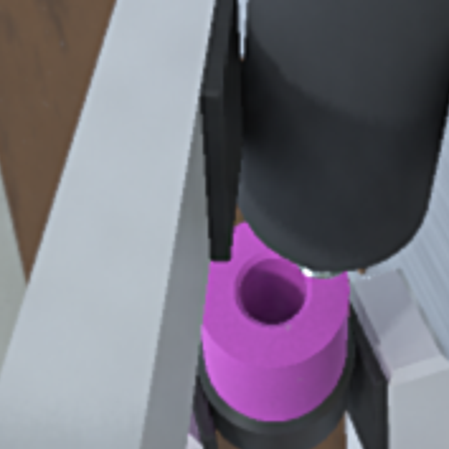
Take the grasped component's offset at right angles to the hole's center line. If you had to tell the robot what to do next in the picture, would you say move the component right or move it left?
I'd say move it left.
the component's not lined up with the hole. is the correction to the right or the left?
to the left
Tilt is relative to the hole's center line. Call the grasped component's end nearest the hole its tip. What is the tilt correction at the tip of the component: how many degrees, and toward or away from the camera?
2° away from the camera
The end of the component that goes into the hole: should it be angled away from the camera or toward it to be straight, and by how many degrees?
Away from the camera, 2°
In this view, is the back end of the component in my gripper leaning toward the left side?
No
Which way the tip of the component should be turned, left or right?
It should be turned to the right.
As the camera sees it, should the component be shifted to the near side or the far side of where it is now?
the near side
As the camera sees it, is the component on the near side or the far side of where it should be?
the far side
